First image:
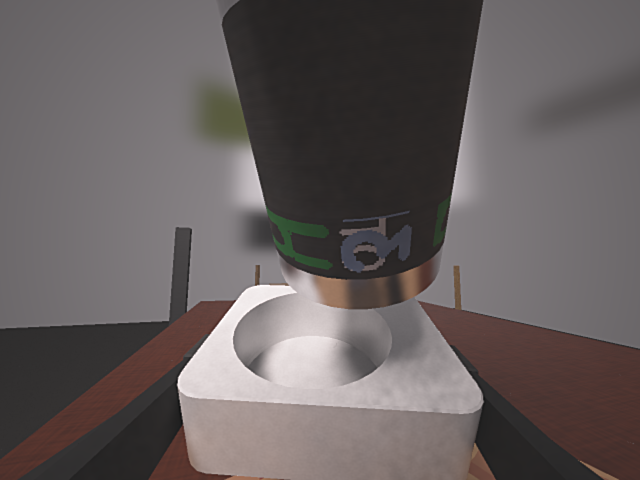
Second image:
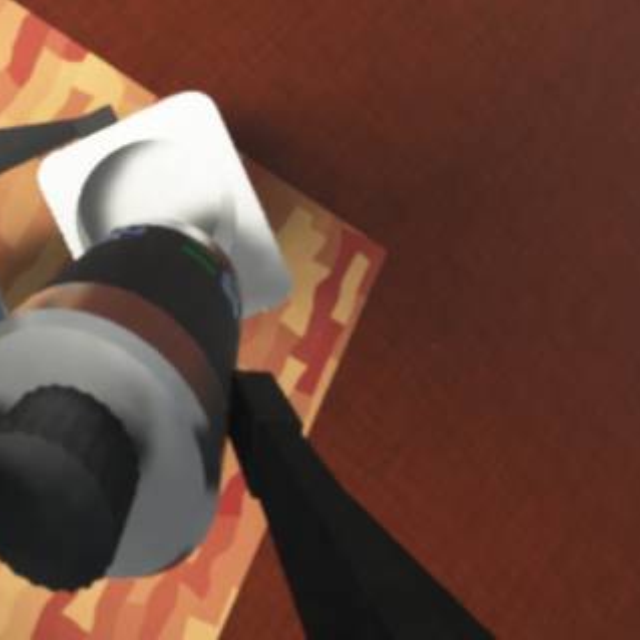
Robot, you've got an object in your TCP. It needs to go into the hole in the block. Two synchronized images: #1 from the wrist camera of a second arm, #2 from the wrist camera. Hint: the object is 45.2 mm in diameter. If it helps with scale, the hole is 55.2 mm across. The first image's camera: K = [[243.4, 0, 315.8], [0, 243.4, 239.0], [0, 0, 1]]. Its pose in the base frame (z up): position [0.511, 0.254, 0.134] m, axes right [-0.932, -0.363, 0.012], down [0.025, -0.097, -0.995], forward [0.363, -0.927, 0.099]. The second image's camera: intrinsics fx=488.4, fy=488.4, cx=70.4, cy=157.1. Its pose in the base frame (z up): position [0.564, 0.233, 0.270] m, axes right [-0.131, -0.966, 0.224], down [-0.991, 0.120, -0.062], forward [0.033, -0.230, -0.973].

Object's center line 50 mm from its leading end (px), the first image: (346, 53)
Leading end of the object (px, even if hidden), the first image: (356, 258)
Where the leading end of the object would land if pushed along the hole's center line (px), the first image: (351, 340)
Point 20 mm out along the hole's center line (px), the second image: (161, 232)
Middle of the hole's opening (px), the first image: (312, 325)
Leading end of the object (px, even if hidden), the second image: (160, 292)
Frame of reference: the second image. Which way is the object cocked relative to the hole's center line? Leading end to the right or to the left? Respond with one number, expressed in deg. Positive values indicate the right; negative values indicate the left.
17
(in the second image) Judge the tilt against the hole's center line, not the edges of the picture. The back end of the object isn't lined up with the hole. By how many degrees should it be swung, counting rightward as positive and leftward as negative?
+17°
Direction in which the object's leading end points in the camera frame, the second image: [0.38, -0.11, 0.92]
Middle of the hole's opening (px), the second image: (155, 218)
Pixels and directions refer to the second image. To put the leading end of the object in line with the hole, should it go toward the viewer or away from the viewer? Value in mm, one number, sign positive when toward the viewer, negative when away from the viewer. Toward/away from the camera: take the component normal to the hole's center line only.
14
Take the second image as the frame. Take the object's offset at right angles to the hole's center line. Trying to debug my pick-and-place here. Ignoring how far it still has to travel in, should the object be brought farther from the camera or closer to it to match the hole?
Closer
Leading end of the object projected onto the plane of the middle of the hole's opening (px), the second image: (151, 261)
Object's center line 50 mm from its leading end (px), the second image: (107, 386)
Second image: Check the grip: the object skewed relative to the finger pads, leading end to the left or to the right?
Right
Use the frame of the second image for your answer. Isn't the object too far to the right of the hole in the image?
No
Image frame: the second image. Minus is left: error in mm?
-6 mm
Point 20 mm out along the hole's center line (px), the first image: (313, 274)
